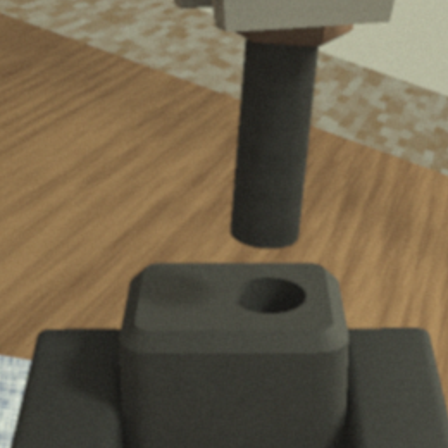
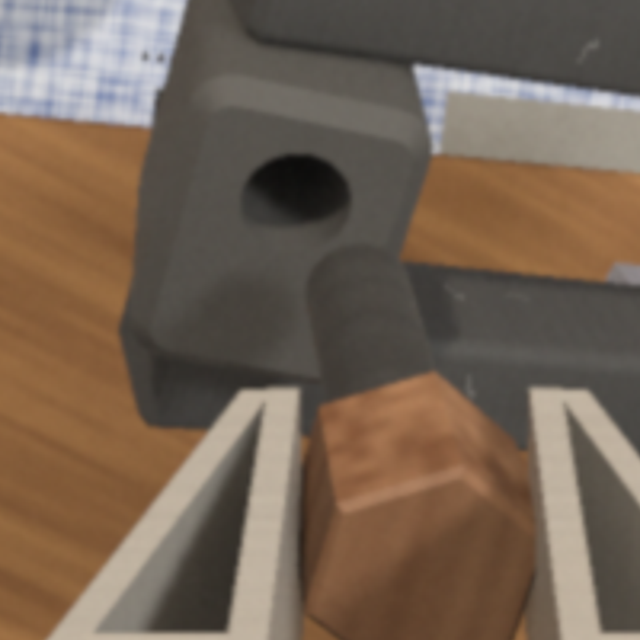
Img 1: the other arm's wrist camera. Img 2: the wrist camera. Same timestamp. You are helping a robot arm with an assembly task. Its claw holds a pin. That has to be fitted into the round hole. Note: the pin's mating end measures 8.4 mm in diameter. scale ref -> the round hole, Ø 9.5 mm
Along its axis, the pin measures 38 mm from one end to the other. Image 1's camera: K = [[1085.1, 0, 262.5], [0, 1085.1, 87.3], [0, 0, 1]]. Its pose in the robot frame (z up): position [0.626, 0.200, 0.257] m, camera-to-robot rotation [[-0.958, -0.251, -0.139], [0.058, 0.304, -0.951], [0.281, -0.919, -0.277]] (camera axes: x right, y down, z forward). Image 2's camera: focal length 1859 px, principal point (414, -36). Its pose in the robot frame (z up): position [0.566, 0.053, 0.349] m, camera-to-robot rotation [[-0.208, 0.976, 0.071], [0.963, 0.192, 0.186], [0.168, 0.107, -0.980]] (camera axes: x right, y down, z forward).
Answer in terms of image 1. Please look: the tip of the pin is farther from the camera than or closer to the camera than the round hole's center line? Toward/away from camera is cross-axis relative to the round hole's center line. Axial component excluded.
closer
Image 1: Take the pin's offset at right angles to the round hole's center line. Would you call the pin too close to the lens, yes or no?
Yes
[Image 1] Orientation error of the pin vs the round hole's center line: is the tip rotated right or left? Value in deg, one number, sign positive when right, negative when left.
-4
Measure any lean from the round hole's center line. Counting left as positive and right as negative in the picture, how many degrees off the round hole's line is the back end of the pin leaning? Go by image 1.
-4°
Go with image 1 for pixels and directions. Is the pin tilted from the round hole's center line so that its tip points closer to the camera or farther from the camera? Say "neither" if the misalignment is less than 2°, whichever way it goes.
neither
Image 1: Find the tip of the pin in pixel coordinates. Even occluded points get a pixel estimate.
(264, 233)
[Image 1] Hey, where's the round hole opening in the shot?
(269, 295)
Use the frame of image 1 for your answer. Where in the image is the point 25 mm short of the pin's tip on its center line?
(282, 34)
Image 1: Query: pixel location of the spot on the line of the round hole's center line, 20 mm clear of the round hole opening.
(271, 148)
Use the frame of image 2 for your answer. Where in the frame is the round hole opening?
(296, 202)
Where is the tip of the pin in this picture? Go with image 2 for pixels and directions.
(357, 290)
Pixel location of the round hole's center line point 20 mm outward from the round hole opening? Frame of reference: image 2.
(308, 332)
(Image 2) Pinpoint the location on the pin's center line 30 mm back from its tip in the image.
(410, 507)
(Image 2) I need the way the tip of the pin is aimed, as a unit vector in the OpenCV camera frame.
[-0.14, -0.31, 0.94]
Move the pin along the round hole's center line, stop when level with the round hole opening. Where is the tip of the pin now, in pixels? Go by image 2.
(347, 222)
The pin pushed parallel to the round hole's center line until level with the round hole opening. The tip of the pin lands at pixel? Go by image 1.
(263, 313)
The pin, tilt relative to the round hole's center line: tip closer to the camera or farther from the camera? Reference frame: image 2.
farther
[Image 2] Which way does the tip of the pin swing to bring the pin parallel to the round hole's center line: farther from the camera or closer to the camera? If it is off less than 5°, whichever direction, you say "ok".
ok
